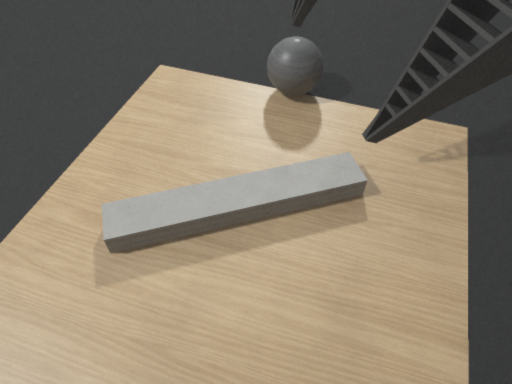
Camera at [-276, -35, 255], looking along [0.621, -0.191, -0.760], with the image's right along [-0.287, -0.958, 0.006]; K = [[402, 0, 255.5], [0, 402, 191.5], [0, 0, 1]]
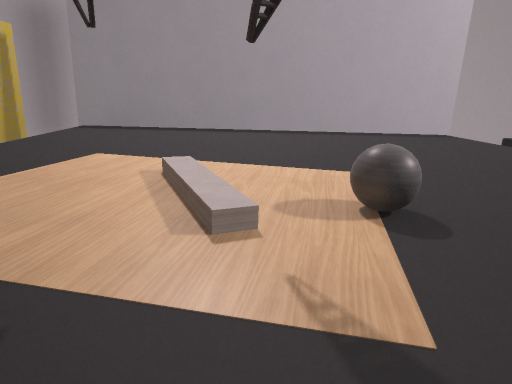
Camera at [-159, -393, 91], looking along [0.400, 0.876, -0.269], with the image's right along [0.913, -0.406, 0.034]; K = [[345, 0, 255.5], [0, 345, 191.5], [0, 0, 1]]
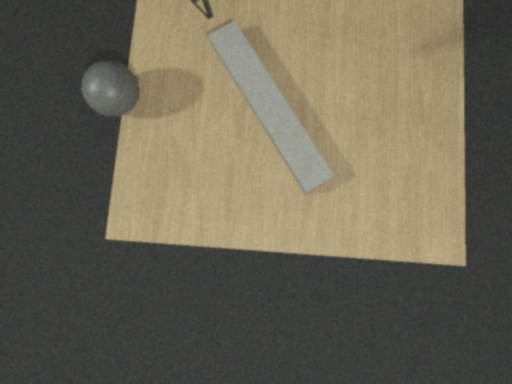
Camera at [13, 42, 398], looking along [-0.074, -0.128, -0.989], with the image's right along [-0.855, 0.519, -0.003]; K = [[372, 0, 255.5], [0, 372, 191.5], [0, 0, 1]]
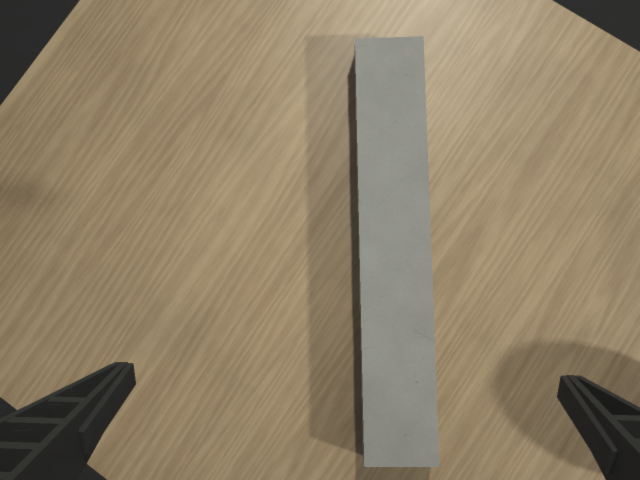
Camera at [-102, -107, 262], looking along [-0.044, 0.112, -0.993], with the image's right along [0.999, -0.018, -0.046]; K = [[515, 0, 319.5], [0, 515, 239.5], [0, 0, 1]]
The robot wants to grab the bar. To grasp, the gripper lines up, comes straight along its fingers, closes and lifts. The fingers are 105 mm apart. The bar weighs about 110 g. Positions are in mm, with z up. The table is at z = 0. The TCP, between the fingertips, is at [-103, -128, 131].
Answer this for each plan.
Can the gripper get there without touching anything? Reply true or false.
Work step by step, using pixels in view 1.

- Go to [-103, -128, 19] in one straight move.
Path of the gripper's tip: [326, 72] to [305, 202]
Height above the table: 131 mm to 19 mm
Nothing is in the way.
Answer: true
